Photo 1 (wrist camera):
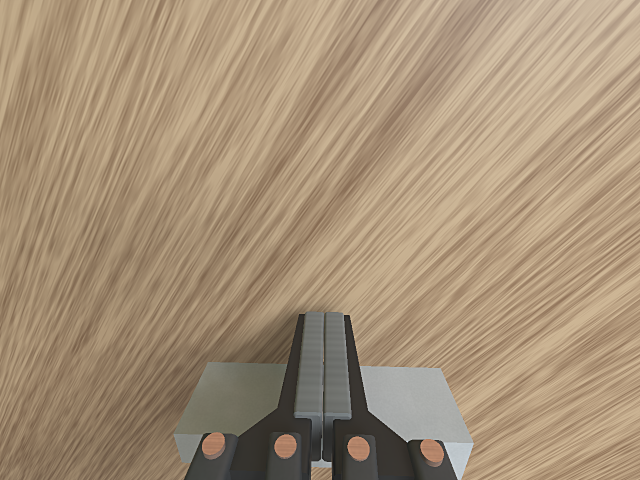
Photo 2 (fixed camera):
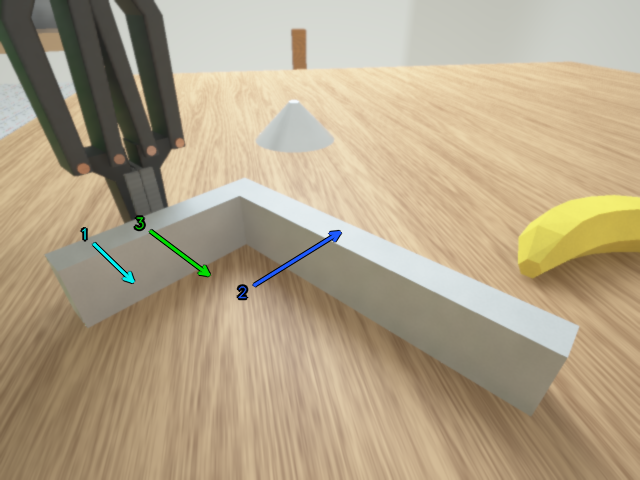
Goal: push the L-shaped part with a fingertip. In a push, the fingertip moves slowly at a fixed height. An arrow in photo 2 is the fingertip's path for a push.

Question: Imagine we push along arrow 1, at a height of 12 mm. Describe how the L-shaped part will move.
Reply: It slides, and turns counterclockwise by about 10° (seen from above).
